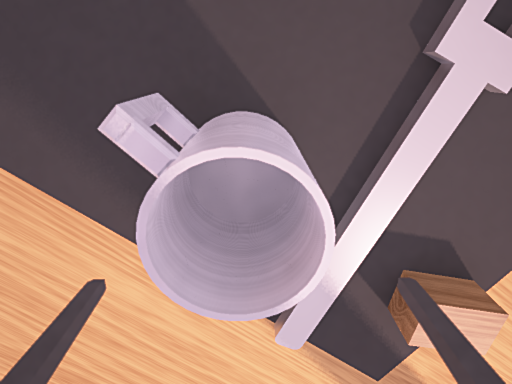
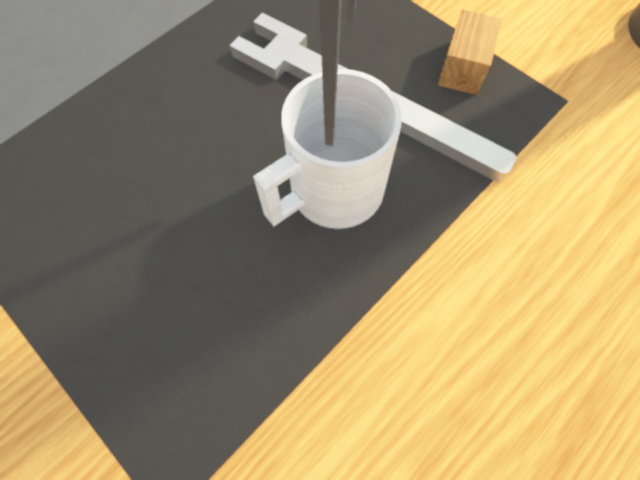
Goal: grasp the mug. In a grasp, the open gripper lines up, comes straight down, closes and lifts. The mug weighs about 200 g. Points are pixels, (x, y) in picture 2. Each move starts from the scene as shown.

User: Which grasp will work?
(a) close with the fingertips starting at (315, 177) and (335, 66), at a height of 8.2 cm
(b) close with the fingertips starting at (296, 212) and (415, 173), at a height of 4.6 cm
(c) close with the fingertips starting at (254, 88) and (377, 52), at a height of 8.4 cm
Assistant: (a)
